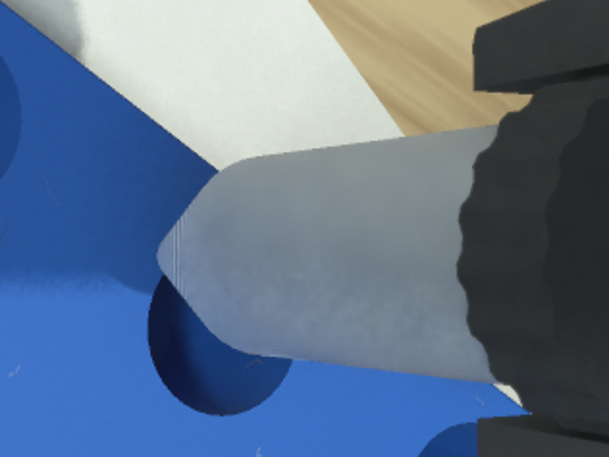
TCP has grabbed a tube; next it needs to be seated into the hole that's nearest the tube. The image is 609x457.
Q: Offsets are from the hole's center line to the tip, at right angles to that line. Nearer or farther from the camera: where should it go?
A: farther

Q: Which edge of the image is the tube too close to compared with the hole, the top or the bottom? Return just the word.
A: top
